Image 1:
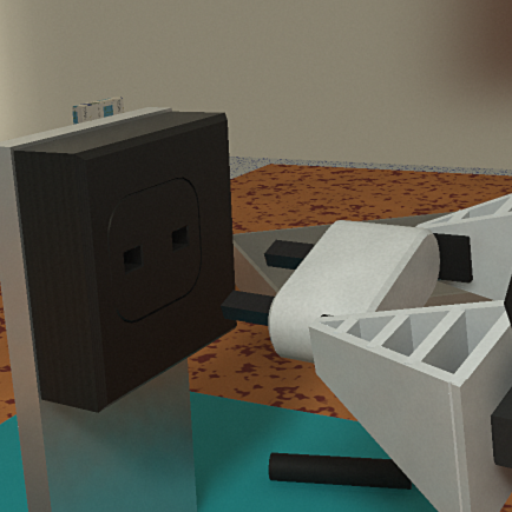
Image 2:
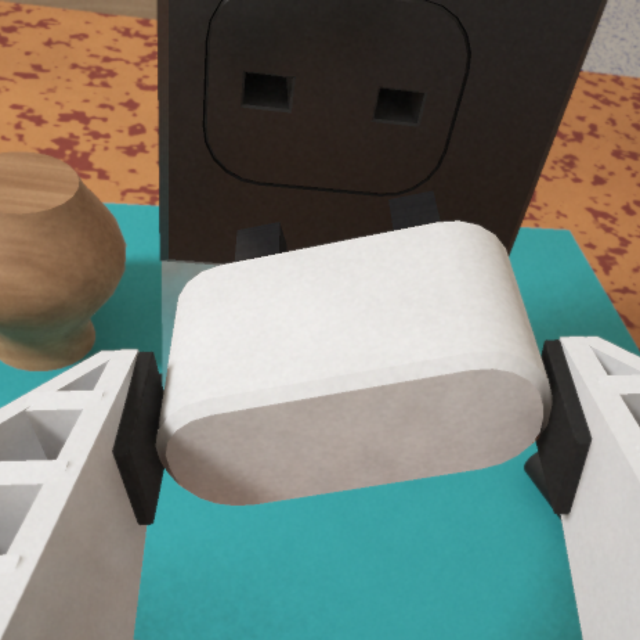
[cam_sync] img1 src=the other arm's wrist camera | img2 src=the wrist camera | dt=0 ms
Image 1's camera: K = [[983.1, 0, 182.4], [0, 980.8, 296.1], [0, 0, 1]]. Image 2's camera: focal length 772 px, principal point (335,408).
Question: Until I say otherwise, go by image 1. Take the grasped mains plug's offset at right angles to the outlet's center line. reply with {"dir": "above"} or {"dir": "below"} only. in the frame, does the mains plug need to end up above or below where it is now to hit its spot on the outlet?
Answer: {"dir": "above"}
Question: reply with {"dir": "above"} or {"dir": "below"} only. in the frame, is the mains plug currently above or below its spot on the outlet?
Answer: {"dir": "below"}
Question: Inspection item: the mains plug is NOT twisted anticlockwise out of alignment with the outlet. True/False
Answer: False
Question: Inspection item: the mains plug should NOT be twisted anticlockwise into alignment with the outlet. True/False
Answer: True
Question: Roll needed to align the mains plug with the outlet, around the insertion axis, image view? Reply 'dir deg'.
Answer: cw 21
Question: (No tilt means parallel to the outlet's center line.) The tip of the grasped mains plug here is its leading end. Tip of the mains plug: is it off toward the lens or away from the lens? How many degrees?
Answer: Away from the lens, 3°
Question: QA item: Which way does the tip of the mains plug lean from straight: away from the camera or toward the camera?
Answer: The tip leans 3° away from the camera.
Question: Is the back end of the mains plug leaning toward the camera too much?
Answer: Yes
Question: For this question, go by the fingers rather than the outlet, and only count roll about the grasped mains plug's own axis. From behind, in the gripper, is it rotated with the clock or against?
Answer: against
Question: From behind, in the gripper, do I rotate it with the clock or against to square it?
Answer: with
